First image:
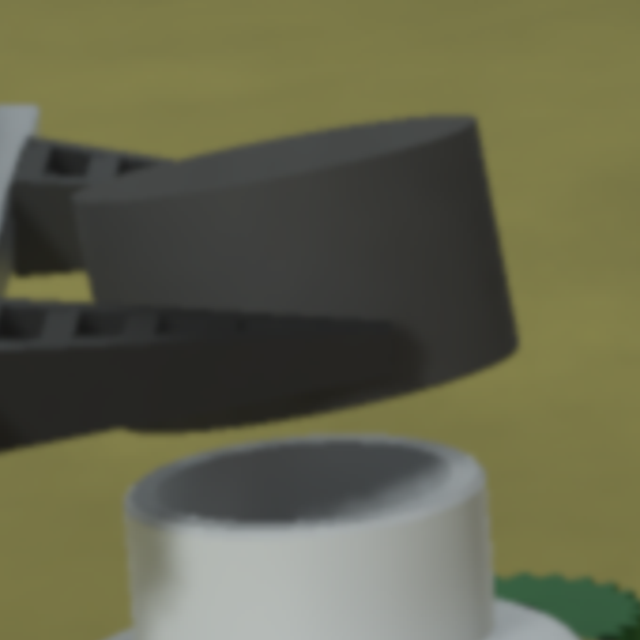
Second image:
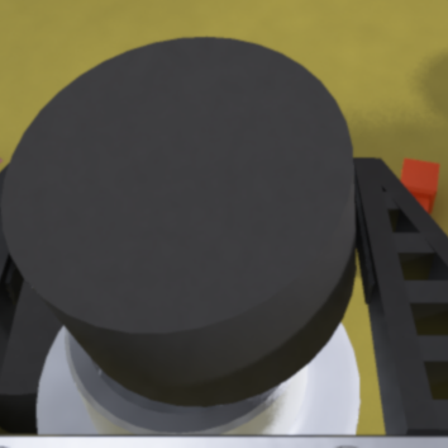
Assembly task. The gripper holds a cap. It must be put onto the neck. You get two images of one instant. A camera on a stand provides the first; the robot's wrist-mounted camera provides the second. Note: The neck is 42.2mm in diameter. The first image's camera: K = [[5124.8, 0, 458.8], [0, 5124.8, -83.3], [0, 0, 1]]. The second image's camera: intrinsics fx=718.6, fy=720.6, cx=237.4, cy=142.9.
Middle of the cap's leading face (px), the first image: [318, 385]
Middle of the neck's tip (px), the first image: [303, 481]
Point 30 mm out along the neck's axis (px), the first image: [284, 229]
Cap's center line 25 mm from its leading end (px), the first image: [277, 172]
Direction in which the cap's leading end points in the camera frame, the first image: [0.19, 0.98, 0.06]
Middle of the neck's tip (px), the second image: [186, 315]
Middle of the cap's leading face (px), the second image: [209, 259]
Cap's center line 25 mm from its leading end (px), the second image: [176, 170]
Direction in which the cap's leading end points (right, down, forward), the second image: [0.15, 0.60, 0.79]
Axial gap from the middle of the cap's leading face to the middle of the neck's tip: 1.25 cm
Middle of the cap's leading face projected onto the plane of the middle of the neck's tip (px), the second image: [214, 301]
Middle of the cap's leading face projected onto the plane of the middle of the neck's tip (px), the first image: [326, 490]
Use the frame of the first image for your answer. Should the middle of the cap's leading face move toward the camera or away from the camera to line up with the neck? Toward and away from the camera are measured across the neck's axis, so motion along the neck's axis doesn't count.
Away
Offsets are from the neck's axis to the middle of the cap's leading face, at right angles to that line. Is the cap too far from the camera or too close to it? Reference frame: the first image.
Too close to the camera, by 4.9 mm.
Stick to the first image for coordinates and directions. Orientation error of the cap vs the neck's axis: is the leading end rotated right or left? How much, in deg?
Right, 7 degrees
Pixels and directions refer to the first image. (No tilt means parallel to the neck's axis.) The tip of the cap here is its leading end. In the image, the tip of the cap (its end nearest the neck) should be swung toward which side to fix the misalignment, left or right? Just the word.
left
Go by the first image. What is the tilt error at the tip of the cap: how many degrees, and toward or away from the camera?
6° toward the camera
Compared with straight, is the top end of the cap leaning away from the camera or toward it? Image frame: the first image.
Away
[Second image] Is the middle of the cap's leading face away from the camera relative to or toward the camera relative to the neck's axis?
Away
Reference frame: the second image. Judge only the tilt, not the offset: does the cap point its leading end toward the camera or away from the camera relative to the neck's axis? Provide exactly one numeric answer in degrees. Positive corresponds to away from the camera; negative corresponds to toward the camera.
6
